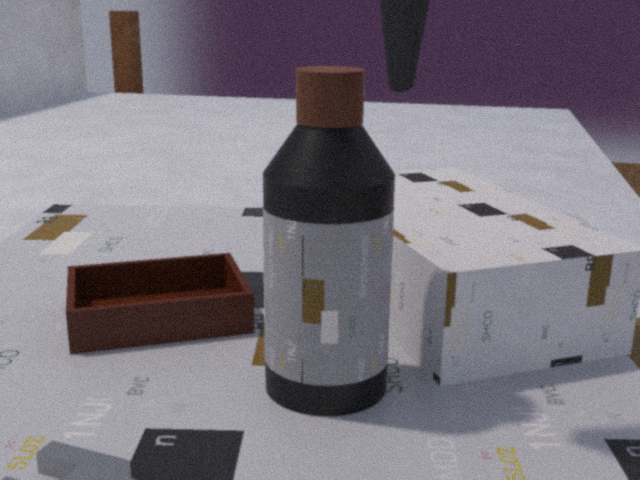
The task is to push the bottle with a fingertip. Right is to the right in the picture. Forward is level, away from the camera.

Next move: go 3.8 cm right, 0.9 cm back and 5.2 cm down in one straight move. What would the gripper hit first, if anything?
Nothing
